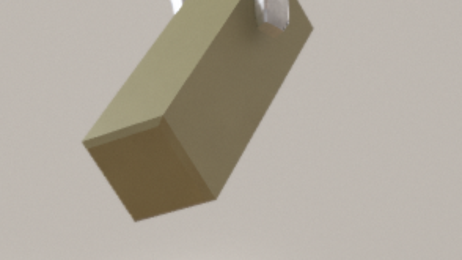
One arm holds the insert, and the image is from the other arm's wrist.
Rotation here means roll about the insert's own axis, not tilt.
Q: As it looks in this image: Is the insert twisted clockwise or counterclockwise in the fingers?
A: clockwise
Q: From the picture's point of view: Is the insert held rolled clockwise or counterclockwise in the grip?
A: clockwise
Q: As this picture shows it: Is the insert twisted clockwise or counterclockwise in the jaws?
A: clockwise
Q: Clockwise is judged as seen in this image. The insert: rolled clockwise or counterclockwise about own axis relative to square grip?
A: clockwise
